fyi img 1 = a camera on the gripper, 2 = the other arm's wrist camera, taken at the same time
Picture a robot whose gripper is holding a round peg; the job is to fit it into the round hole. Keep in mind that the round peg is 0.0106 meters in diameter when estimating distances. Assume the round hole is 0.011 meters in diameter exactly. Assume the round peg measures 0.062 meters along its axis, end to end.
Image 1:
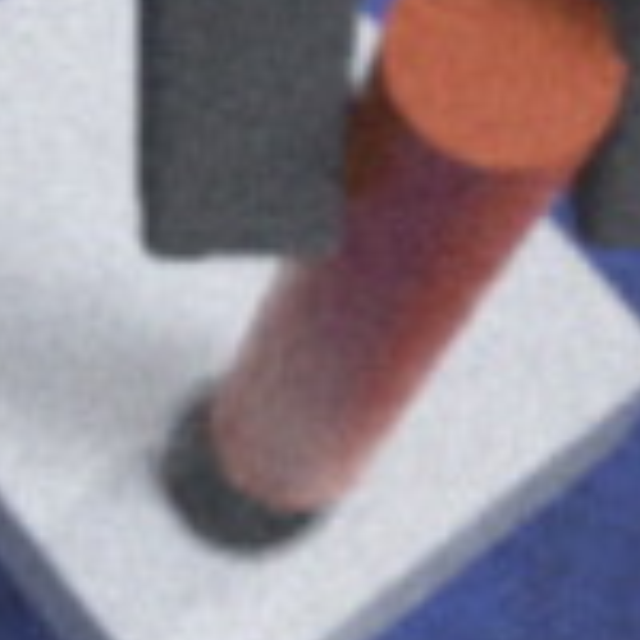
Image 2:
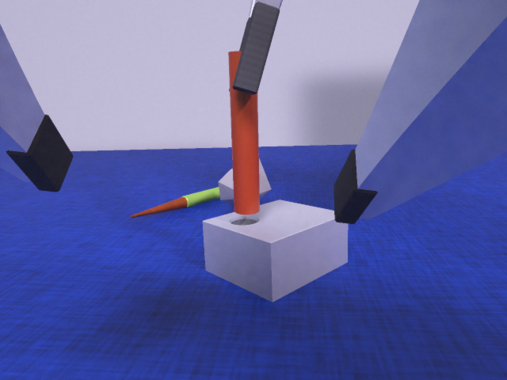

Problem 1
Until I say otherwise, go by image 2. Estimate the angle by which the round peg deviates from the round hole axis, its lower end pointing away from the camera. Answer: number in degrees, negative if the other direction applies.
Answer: 4

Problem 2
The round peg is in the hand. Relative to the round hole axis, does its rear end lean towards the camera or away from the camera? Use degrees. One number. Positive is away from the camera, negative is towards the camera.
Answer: -4

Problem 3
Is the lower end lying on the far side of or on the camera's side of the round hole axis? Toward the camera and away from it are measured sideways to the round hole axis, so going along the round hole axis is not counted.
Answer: camera's side

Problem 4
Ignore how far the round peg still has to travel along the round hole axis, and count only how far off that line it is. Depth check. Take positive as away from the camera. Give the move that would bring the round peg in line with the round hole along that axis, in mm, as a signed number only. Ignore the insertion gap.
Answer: +2.8
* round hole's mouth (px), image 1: (245, 466)
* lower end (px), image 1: (294, 428)
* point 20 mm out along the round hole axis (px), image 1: (263, 382)
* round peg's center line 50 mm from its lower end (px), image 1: (449, 151)
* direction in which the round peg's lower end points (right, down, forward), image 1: [-0.02, 0.39, 0.92]
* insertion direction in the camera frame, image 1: [0.05, 0.39, 0.92]
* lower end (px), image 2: (247, 210)
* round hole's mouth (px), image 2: (244, 220)
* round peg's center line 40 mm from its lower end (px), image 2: (244, 112)
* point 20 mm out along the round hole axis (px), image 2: (242, 173)
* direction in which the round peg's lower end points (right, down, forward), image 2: [0.02, 0.97, 0.26]
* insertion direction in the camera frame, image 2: [0.04, 0.98, 0.19]
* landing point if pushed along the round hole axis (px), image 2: (247, 222)
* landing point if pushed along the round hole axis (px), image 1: (288, 448)

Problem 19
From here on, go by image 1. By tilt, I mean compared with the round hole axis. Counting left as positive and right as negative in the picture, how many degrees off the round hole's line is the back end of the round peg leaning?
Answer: -4°

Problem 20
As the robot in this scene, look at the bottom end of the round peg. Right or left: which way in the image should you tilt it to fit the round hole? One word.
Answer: right
